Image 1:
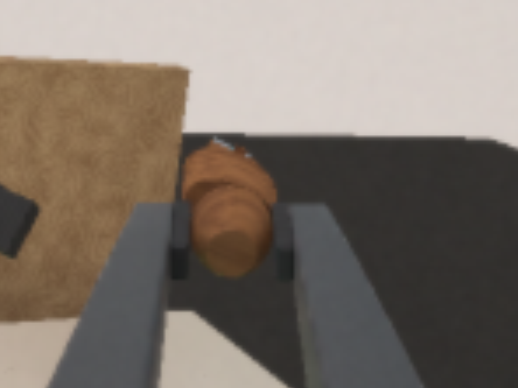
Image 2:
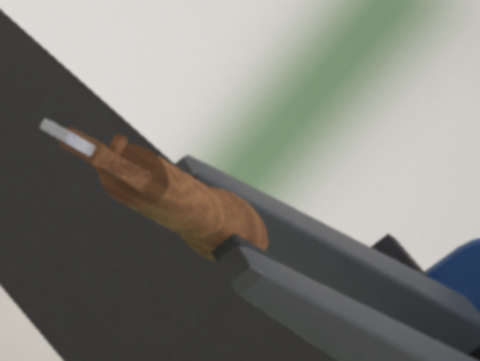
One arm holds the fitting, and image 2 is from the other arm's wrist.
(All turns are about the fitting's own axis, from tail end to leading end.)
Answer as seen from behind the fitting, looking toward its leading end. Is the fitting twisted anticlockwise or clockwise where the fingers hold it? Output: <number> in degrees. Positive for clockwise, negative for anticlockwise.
+24.6
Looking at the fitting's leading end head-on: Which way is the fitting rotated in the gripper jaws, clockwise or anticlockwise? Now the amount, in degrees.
Anticlockwise, 24.6°
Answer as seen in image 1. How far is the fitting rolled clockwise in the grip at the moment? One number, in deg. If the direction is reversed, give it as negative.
+24.6
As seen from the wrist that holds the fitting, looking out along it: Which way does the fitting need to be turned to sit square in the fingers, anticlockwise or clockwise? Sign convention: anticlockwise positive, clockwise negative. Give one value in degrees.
+24.6
